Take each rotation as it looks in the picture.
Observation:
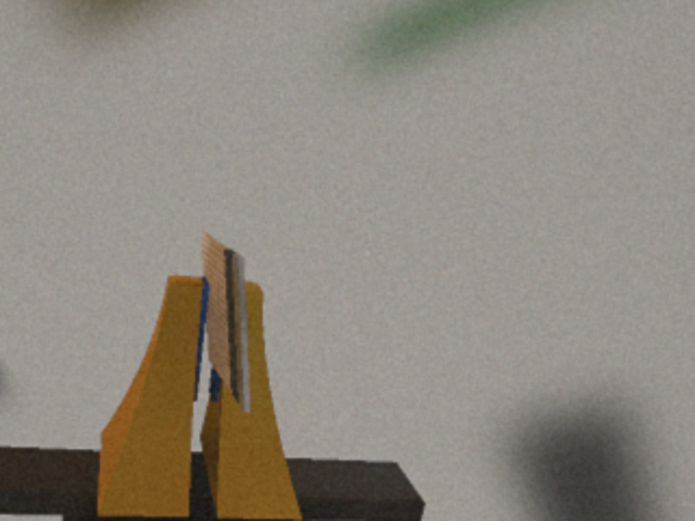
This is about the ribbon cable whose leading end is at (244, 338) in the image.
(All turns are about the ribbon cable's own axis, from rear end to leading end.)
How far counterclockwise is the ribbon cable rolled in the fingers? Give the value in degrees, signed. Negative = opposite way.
+9
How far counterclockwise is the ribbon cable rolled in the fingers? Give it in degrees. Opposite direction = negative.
+9
